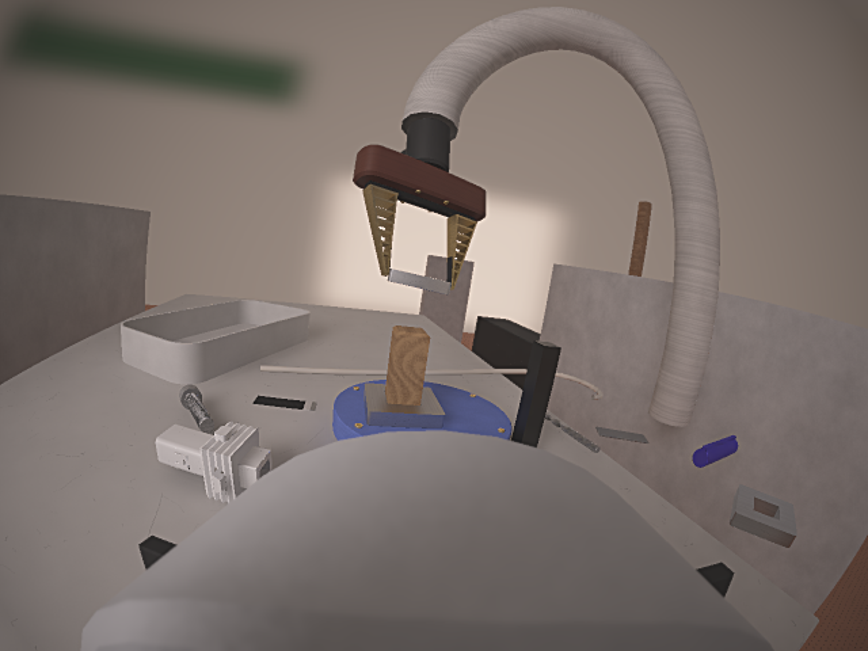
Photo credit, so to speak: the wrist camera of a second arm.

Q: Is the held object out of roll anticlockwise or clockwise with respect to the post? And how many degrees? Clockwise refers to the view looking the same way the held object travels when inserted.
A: 10 degrees clockwise

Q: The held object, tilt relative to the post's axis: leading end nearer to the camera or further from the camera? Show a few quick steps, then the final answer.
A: If it were straight, the held object would be seen about 85° from end-on
It's seen about 88° from end-on
Its tail end leans 88 - 85 = 3° further from the camera, so its leading end points nearer to the camera
So: Nearer

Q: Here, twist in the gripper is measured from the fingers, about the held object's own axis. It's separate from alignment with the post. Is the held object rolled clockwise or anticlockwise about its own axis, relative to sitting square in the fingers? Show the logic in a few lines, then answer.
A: Across its leading end, its midline runs from [389, 280] to [446, 293]
Square in the fingers, that would run from [392, 281] to [441, 291]
So it's rolled about 31° clockwise
So: Clockwise

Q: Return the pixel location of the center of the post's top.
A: [411, 329]

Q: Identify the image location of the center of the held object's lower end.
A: [417, 286]

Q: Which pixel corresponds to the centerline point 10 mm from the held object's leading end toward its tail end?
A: [420, 276]

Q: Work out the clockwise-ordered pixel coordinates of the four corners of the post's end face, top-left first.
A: [396, 325], [422, 328], [427, 334], [399, 331]

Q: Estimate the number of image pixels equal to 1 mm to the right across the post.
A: 1.4

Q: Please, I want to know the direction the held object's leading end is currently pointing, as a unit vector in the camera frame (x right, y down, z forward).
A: [-0.24, 0.96, 0.15]

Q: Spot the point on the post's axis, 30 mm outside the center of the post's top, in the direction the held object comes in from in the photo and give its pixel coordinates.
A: [417, 288]

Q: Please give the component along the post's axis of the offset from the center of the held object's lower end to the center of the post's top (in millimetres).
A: 24.1

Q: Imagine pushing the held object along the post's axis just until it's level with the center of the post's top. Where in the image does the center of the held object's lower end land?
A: [414, 311]
